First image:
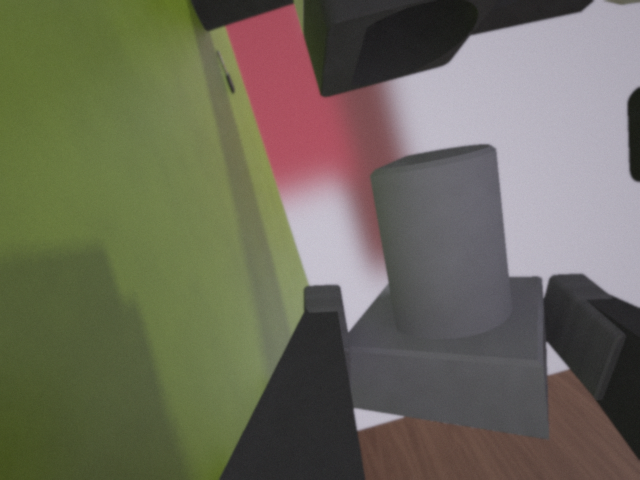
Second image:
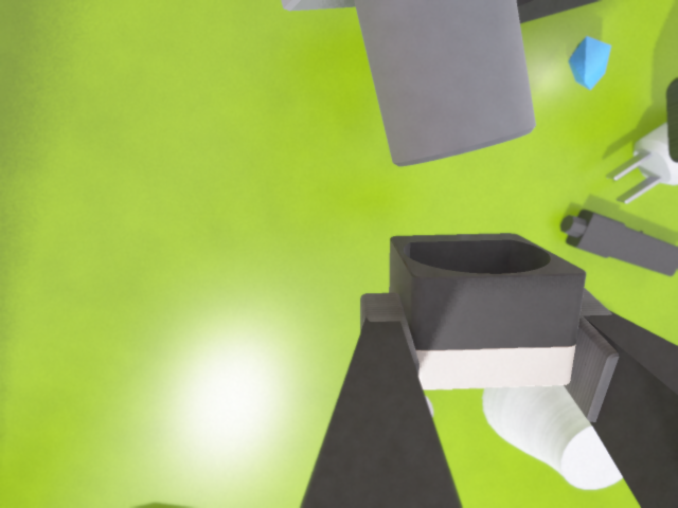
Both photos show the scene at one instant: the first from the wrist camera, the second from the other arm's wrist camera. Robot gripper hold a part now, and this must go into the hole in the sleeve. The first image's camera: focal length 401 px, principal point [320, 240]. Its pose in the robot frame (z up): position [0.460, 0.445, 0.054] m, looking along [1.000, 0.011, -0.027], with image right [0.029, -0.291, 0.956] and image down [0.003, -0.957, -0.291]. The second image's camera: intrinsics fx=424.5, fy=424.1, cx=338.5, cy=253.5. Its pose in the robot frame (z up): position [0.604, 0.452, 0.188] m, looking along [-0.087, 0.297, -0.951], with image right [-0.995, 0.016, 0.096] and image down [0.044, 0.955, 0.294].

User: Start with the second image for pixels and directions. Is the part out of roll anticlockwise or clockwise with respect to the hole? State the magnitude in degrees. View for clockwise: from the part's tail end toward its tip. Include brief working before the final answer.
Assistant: Across its tip, its midline runs from [425, 156] to [504, 140]
Matched to the hole, that would run from [447, 150] to [477, 148]
So it's rolled about 34° anticlockwise
Final answer: 34 deg anticlockwise
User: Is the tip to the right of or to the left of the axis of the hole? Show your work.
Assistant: Tip at [461, 149], hole at [473, 251]
Gap along the axis ≈ 26.3 mm
Pushed straight in, it lands at [454, 251]
Its miss has a component of 18.6 px to the left
Scale that way ≈ 3.95 px/mm
Offset = 18.6 / 3.95 = 4.7 mm
Final answer: Left
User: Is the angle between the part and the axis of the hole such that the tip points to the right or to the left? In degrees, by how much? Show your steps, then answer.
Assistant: Tip at [461, 149]
30 mm back along its center line: [435, 20]
If it were straight, that would be at [469, 13]
The difference has a component of 33.7 px to the left
At about 4.52 px/mm, that's 33.7 / 4.52 = 7.5 mm
Its tail end leans asin(7.5 / 30) = 14° that way, so its tip points to the right
Final answer: 14 deg right
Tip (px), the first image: [423, 156]
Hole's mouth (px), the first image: [400, 49]
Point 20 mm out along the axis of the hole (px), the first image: [423, 127]
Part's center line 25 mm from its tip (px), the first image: [436, 248]
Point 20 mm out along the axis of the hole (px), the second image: [479, 174]
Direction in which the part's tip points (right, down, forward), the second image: [0.26, 0.94, 0.22]
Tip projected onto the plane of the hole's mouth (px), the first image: [395, 58]
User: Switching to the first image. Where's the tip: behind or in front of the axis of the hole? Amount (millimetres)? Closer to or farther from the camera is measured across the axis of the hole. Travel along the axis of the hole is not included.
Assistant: 4.6 mm behind
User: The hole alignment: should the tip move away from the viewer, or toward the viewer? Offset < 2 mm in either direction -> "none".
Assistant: Toward
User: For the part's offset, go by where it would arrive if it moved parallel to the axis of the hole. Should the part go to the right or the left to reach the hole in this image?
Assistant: The right
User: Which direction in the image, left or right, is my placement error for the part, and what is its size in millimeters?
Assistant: Left, 1.8 mm
